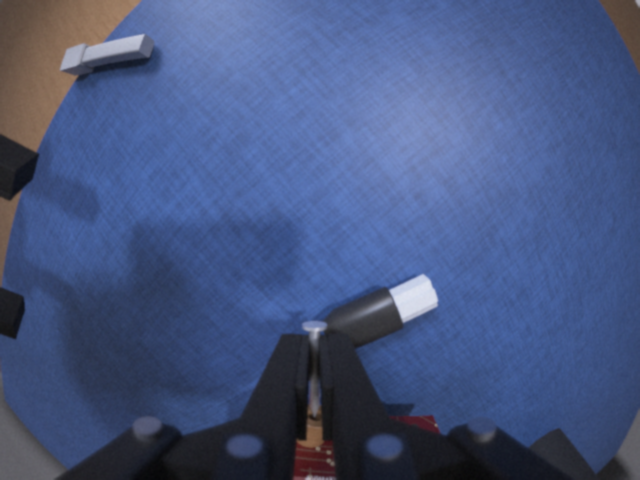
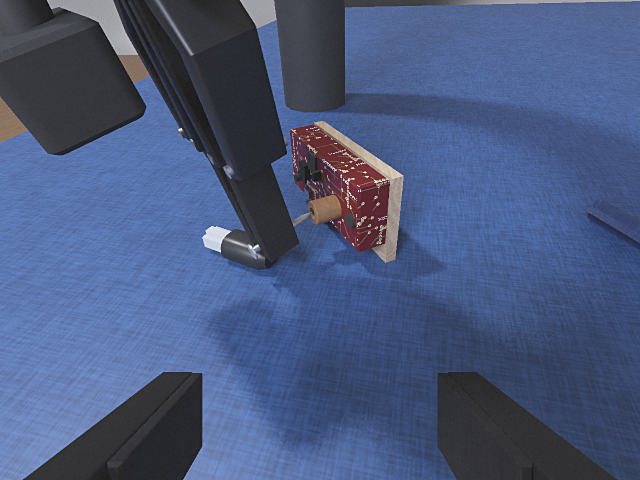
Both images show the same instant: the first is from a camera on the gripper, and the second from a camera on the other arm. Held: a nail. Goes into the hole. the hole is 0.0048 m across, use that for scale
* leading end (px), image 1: (314, 416)
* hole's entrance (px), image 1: (315, 415)
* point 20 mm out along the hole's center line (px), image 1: (326, 376)
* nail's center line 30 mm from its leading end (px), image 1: (314, 342)
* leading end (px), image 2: (312, 212)
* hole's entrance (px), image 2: (312, 213)
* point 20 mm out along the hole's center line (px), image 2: (275, 224)
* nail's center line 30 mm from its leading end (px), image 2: (262, 244)
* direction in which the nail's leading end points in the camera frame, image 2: [0.78, -0.54, 0.30]
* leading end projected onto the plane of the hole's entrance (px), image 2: (312, 212)
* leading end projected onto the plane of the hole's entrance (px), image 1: (314, 416)

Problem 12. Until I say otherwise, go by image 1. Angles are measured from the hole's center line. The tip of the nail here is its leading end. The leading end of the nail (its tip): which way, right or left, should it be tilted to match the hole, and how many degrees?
Left, 12°

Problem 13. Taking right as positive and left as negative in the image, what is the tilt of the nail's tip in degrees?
12°

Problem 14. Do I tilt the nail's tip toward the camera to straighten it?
No.
